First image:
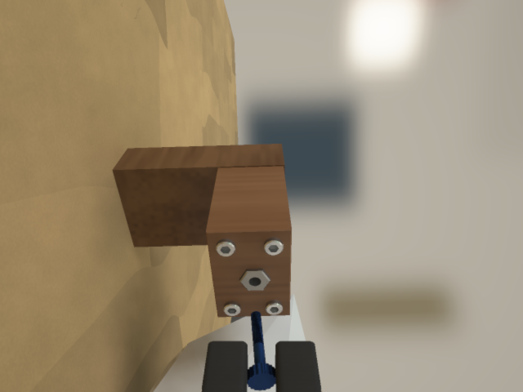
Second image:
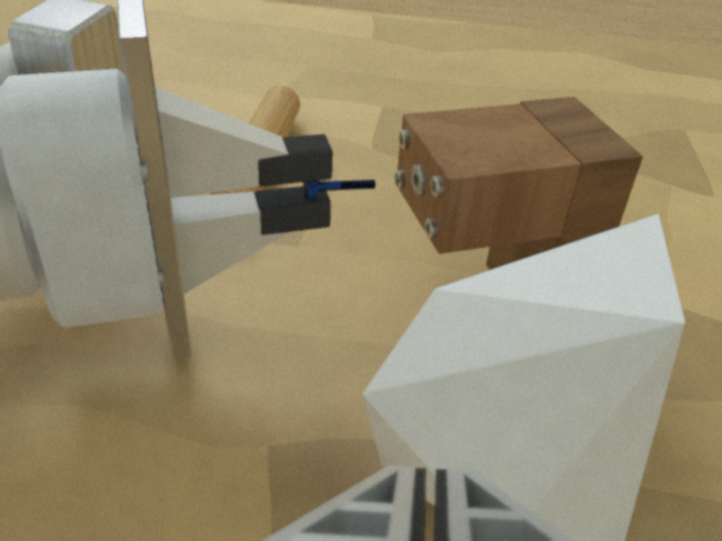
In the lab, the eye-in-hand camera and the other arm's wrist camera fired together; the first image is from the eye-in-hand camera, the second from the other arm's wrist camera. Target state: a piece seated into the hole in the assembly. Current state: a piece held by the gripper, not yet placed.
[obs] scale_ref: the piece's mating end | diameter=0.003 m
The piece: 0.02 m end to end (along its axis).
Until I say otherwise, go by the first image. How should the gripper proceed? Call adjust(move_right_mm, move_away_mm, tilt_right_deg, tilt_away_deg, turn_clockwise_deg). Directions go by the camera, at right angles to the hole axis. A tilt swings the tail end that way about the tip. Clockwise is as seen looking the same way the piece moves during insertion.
adjust(-0.3, 0.1, -4, 1, 0)

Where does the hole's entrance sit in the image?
(255, 281)

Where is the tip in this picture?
(255, 314)

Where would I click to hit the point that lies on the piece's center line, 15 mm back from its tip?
(260, 361)

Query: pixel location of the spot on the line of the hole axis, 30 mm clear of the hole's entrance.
(254, 370)

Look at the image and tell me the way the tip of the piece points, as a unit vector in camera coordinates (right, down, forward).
[-0.09, -0.52, 0.85]

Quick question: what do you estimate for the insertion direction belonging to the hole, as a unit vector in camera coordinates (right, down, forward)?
[-0.01, -0.54, 0.84]

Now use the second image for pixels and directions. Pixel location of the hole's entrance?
(416, 180)

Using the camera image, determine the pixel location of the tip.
(374, 184)

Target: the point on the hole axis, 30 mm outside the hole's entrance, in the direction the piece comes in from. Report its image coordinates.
(316, 191)

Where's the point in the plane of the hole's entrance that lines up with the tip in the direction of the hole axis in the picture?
(416, 179)

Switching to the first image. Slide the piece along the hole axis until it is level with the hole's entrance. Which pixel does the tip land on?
(255, 281)
